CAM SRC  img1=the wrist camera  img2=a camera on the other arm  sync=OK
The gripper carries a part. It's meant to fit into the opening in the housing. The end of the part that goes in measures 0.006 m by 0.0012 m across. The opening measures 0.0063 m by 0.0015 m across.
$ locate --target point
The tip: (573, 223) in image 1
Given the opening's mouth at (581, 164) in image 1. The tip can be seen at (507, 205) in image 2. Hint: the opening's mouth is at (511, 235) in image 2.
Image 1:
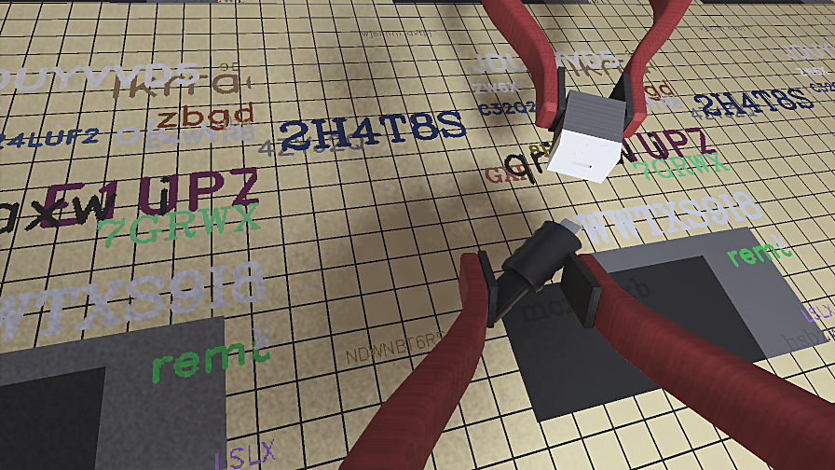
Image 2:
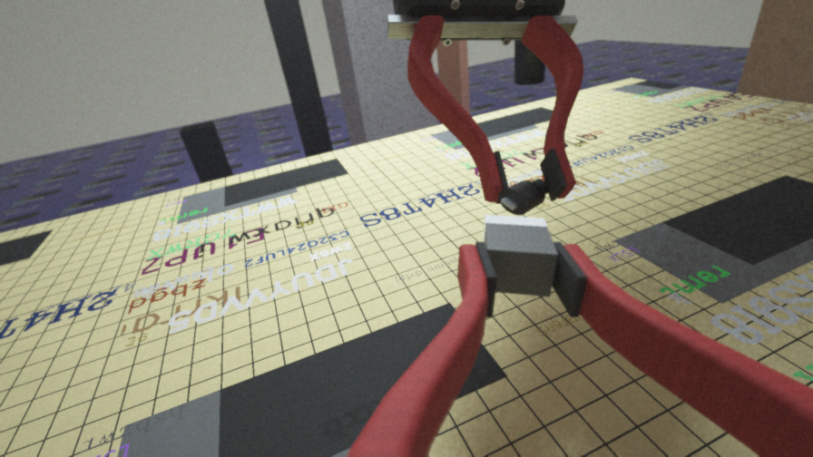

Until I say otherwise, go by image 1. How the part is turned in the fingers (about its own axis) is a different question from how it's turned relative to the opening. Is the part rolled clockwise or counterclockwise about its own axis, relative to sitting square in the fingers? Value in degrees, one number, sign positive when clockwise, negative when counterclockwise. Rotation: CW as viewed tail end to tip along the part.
-24.8

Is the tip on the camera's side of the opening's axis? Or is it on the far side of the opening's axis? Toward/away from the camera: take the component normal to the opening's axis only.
camera's side

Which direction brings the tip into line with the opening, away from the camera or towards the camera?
away

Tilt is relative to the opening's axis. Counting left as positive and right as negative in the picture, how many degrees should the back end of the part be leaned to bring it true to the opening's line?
-29.7°

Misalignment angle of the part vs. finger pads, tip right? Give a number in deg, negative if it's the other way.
46.5

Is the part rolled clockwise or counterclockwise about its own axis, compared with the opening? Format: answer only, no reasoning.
counterclockwise

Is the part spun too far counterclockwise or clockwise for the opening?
Counterclockwise
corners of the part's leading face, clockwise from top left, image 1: (564, 217), (582, 227), (582, 229), (564, 220)
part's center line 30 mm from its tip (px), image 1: (505, 291)
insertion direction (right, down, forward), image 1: [0.29, -0.86, 0.42]
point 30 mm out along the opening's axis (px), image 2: (505, 202)
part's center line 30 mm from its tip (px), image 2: (537, 189)
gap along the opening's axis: 23.3 mm
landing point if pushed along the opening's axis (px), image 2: (512, 231)
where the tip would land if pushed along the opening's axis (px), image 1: (583, 161)
